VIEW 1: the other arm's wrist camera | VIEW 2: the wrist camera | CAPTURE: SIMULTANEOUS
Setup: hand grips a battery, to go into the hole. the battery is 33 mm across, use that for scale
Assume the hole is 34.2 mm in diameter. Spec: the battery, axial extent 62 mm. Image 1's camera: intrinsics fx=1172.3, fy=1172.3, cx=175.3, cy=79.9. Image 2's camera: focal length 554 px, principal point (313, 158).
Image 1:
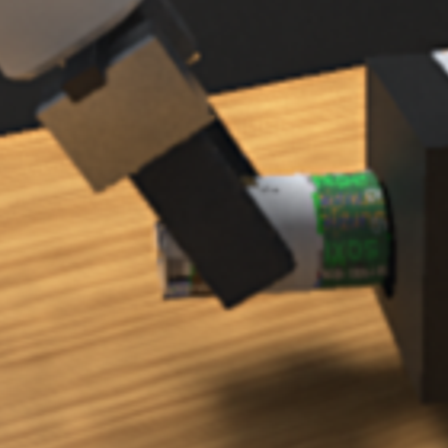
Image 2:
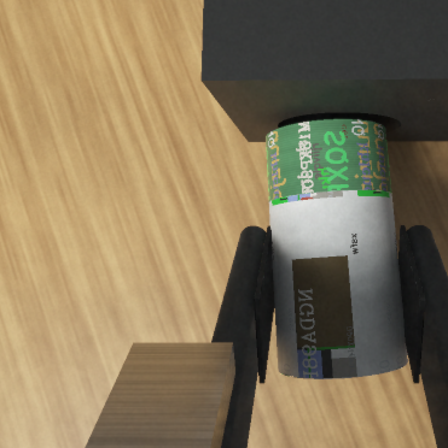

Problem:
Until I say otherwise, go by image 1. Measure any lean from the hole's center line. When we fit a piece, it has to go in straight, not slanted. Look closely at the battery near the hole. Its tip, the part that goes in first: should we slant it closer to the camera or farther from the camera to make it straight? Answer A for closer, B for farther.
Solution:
A
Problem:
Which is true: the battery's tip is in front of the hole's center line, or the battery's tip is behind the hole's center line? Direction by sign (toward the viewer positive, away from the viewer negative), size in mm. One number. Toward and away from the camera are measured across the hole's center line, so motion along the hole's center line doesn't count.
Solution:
-3
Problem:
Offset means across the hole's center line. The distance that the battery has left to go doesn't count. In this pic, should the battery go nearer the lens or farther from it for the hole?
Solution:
Nearer
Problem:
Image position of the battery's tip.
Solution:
(372, 229)
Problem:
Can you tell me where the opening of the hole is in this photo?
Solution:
(383, 239)
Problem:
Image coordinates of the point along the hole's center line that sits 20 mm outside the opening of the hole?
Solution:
(313, 243)
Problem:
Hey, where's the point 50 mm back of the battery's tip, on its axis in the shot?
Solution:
(199, 239)
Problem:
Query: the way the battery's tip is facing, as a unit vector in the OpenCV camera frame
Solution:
[0.99, -0.04, 0.10]
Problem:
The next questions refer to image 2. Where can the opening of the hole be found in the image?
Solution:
(339, 126)
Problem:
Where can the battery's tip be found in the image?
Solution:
(325, 133)
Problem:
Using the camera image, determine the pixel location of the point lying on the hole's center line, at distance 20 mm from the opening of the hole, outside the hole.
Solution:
(339, 198)
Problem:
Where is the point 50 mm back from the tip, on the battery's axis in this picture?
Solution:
(339, 321)
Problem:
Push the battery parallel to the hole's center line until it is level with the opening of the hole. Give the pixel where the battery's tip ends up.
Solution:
(325, 125)
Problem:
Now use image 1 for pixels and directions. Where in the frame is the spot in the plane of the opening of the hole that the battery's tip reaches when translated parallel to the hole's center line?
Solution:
(381, 228)
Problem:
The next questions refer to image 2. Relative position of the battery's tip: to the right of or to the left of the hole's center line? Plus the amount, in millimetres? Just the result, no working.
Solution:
left, 4 mm
